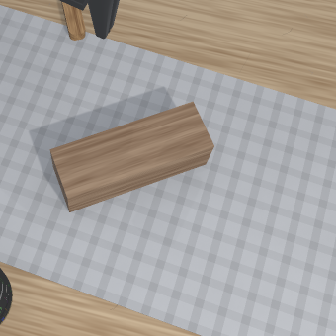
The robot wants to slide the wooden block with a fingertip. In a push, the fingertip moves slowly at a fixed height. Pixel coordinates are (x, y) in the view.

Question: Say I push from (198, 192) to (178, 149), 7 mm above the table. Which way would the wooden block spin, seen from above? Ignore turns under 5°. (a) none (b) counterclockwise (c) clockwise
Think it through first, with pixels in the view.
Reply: In the view, it goes mostly up.
The center of mass is at (131, 157). Projected to the push's height, it's at (130, 163).
The push's line passes right of the center of mass.
Pushing up, right of the center of mass, turns it counterclockwise.
Answer: b
